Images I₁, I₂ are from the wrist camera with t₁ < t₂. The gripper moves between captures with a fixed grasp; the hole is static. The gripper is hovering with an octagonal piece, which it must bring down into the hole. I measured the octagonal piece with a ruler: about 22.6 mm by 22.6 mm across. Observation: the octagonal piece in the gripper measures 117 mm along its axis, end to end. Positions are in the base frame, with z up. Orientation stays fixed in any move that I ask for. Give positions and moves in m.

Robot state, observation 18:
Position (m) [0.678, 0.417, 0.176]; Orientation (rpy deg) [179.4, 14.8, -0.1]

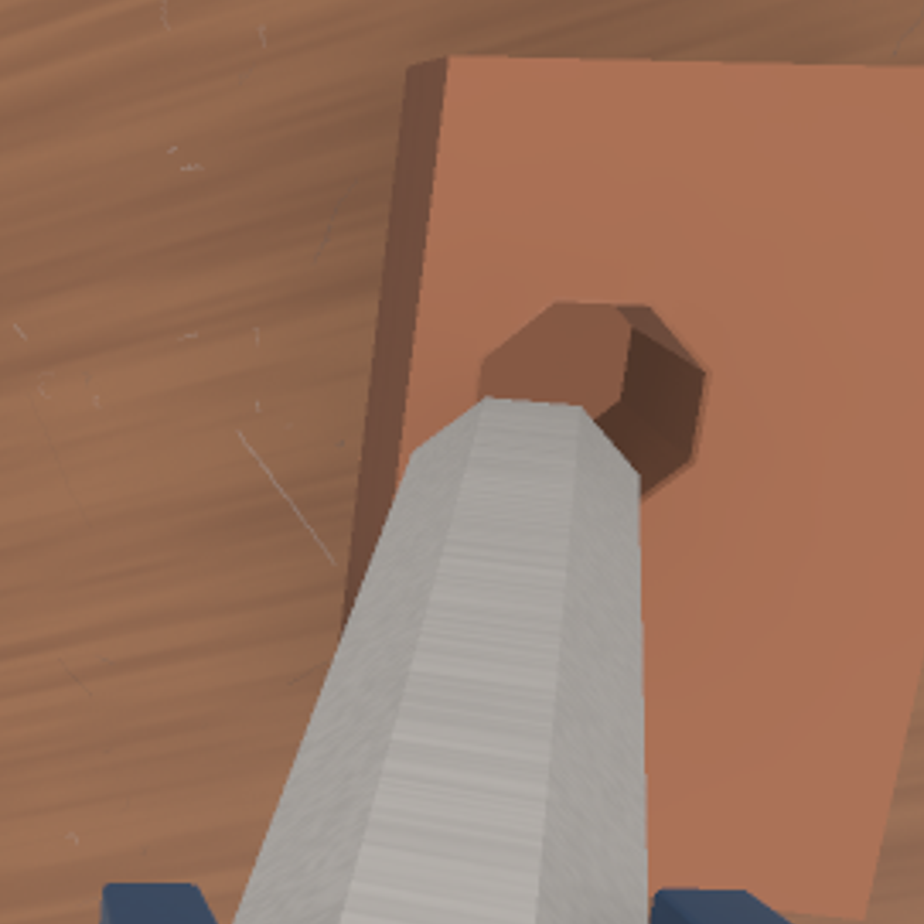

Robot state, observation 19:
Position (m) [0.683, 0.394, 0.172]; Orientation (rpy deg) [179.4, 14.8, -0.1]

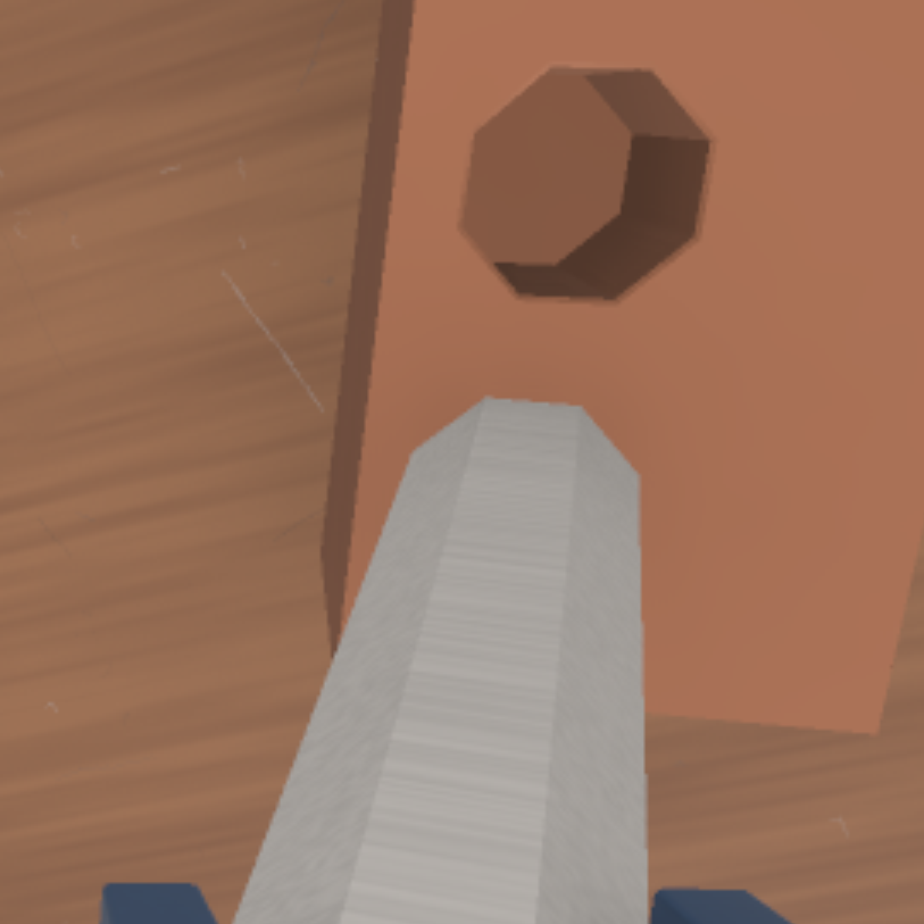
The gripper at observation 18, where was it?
[0.678, 0.417, 0.176]
